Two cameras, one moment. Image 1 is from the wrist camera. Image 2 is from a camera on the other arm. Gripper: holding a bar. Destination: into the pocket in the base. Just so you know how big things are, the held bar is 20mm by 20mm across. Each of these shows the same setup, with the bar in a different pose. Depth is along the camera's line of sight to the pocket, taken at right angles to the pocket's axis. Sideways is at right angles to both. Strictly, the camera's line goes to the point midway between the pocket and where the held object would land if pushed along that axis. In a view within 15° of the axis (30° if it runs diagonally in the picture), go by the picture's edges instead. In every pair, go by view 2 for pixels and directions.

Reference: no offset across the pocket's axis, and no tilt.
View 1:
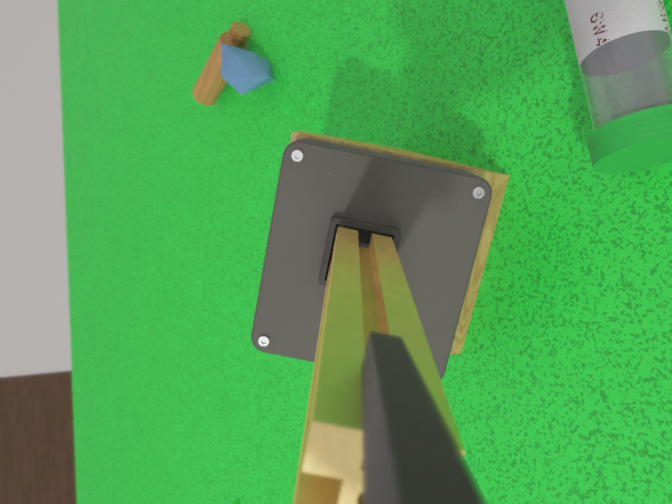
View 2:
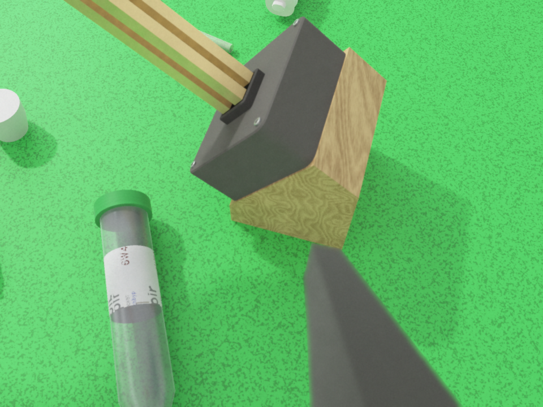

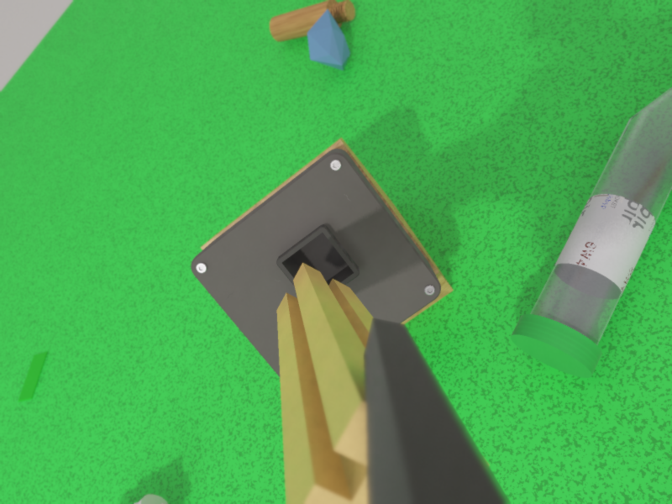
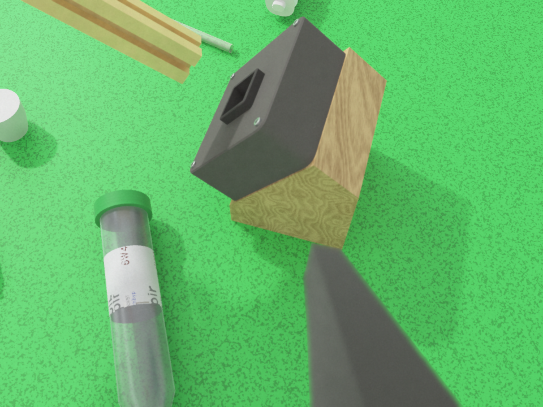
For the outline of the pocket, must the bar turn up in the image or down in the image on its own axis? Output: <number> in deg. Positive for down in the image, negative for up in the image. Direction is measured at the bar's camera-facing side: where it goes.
23
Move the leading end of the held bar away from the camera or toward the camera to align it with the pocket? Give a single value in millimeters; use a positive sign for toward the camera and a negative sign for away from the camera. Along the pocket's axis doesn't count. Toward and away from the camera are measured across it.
3.9
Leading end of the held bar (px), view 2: (191,60)
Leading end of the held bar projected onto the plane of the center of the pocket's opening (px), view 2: (236,93)
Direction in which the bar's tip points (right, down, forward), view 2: [0.79, 0.34, 0.51]

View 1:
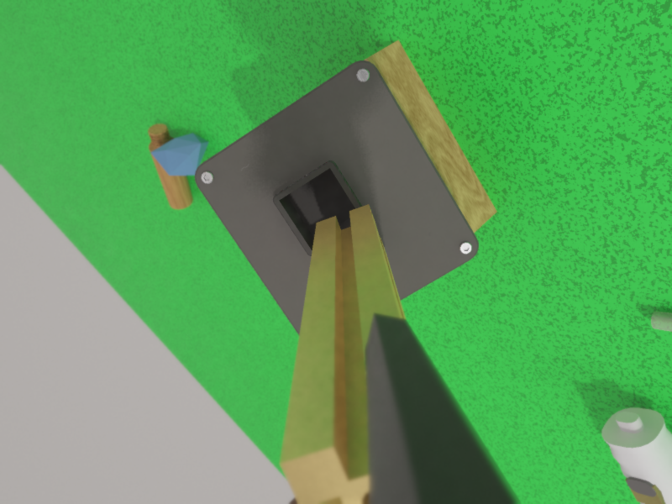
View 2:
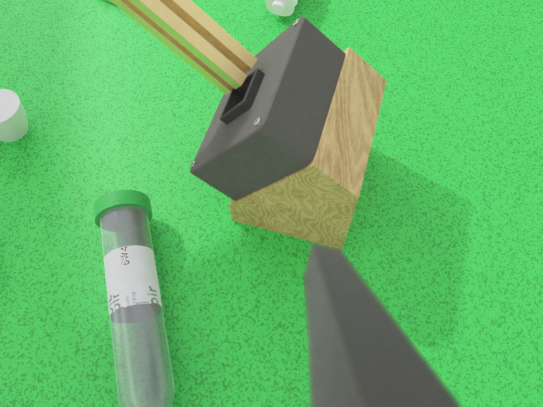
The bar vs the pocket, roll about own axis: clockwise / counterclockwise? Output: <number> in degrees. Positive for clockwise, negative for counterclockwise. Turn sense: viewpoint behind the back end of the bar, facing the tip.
12
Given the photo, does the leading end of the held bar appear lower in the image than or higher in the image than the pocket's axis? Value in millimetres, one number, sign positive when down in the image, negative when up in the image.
-8.5
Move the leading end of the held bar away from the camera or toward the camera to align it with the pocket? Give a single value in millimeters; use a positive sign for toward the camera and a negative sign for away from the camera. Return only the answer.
12.9
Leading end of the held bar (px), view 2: (241,77)
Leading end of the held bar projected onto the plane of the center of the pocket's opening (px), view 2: (242,78)
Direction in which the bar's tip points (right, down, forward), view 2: [0.74, 0.55, 0.40]
